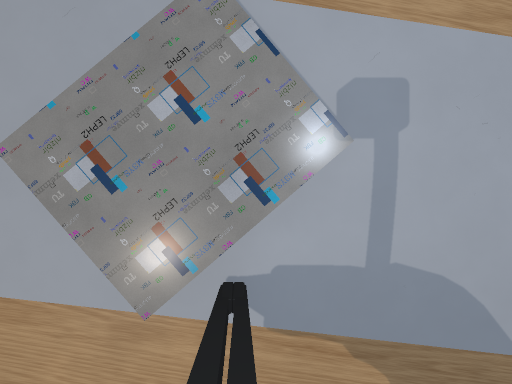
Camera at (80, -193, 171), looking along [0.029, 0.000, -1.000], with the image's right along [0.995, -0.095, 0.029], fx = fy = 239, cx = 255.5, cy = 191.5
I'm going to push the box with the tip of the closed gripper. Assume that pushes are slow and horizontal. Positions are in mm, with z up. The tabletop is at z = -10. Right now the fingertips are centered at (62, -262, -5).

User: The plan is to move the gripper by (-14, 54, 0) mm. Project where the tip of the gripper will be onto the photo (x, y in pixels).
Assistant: (207, 217)

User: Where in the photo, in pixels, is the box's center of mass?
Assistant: (182, 147)

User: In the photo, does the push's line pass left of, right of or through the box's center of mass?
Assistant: Through it

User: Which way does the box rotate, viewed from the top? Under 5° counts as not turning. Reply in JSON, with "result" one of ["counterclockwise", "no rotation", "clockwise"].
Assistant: {"result": "no rotation"}

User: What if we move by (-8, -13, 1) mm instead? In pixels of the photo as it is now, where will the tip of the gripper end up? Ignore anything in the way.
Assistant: (224, 308)
